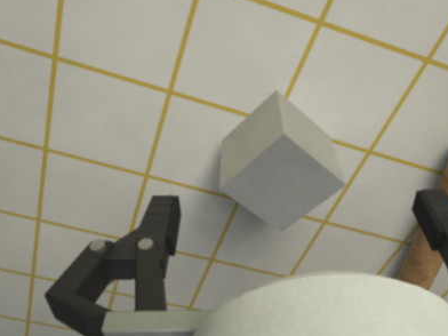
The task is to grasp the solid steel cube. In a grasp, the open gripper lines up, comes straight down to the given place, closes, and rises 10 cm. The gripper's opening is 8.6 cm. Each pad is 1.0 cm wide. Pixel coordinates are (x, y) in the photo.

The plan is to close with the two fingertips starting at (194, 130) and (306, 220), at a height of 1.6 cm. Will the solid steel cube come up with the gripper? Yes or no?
Yes
